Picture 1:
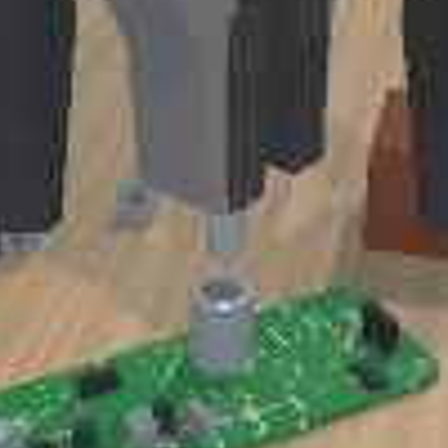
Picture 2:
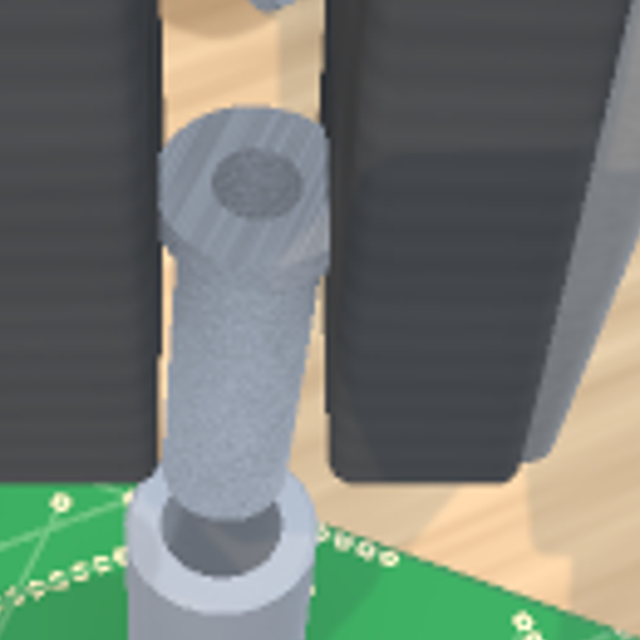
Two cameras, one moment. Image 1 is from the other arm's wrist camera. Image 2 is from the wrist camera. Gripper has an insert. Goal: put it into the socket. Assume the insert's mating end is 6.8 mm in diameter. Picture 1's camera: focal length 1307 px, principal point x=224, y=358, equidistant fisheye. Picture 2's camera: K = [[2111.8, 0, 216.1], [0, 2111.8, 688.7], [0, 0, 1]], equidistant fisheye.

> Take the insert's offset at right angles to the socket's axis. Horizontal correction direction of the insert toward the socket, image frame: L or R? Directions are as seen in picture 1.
L
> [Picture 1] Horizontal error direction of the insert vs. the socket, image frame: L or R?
R
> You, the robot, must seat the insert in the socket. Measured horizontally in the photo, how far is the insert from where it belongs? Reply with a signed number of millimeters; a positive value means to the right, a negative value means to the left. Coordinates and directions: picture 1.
+0.6 mm
